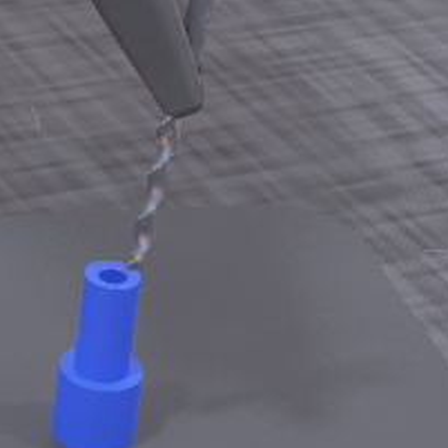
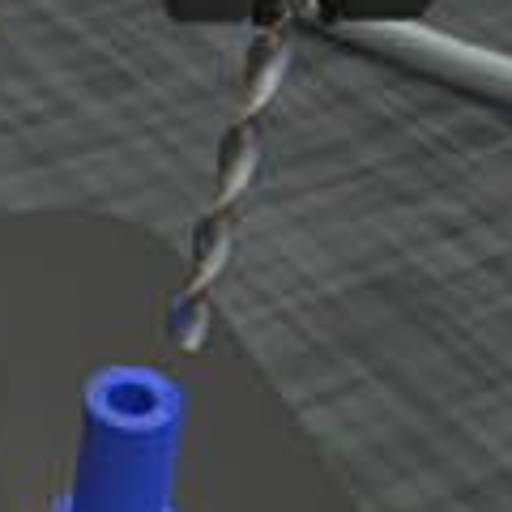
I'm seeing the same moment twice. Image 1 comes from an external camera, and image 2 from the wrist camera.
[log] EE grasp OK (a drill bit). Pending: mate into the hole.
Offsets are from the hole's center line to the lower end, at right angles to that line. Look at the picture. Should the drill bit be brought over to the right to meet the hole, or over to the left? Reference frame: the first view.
left
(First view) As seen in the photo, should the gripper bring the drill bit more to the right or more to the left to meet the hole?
It should bring it more to the left.
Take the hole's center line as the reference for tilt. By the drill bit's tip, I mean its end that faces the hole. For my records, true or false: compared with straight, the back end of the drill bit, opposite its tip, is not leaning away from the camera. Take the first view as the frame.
True
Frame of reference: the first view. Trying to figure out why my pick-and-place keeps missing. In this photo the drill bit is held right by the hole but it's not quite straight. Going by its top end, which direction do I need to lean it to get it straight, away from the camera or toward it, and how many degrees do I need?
Away from the camera, 8.1°
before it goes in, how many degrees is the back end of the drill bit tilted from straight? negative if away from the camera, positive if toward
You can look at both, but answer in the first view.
+8.1°
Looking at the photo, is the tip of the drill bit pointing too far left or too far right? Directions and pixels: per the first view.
It's pointing too far left.
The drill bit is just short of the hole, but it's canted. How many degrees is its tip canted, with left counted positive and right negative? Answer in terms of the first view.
+5.0°
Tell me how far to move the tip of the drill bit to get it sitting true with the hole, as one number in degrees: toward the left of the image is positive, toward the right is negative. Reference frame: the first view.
-5.0°
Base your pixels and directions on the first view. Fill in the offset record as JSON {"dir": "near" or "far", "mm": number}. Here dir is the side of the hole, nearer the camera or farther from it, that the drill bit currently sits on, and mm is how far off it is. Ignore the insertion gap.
{"dir": "near", "mm": 3.9}
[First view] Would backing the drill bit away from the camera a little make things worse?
No
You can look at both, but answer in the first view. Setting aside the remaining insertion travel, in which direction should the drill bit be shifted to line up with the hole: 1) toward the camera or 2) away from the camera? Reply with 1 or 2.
2
